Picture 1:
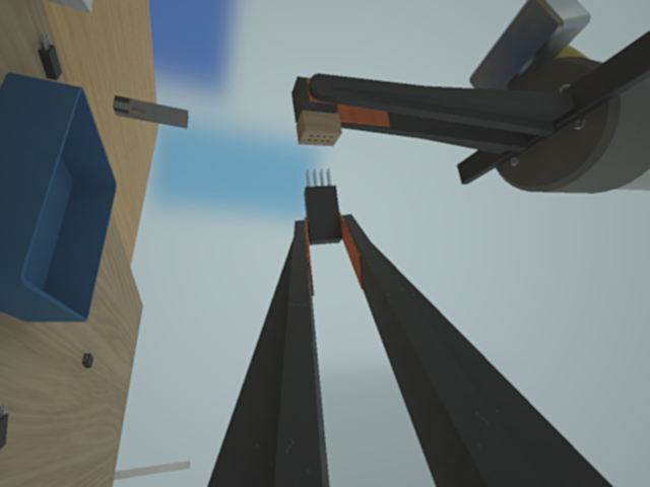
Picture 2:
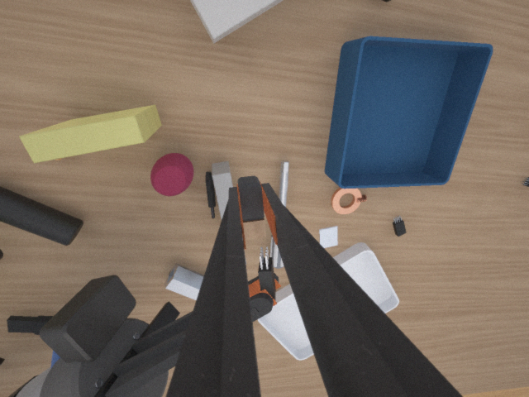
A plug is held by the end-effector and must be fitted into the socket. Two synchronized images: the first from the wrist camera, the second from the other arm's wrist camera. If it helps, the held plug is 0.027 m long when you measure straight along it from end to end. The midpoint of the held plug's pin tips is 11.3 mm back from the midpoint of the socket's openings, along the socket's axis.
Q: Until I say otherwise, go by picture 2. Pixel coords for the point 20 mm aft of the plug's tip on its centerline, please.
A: (268, 286)
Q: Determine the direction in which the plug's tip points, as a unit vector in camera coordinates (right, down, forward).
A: [-0.11, -0.94, -0.33]
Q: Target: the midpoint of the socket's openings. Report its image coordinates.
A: (254, 231)
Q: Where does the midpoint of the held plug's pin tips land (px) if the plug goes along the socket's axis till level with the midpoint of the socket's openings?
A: (261, 229)
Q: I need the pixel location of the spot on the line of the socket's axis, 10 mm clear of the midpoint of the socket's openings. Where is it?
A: (256, 251)
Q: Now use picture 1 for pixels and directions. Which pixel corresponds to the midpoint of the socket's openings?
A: (320, 138)
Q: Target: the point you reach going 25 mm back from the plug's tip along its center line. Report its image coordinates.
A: (325, 236)
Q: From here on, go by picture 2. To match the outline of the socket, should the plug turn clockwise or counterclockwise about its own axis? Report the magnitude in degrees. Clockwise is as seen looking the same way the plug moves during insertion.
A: Clockwise, 12 degrees
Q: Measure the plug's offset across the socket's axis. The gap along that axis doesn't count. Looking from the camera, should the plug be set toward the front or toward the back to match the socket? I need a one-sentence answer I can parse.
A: It should be set toward the front.
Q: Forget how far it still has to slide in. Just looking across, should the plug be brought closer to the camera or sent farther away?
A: closer
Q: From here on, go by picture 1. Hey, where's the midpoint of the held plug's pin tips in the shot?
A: (317, 171)
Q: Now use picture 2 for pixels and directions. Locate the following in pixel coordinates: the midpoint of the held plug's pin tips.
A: (263, 251)
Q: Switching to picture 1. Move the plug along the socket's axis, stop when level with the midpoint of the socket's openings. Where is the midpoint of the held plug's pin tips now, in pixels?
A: (313, 143)
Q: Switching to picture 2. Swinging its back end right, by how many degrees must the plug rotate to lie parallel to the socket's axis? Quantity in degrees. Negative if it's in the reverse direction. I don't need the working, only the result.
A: -1
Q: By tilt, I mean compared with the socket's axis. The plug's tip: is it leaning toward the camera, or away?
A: toward
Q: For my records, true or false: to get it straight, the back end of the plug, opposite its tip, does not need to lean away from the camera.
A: True
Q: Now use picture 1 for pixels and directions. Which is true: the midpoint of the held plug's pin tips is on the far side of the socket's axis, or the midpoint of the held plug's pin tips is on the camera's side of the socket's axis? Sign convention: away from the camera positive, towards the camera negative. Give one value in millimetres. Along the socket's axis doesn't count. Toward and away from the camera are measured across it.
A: 2.6
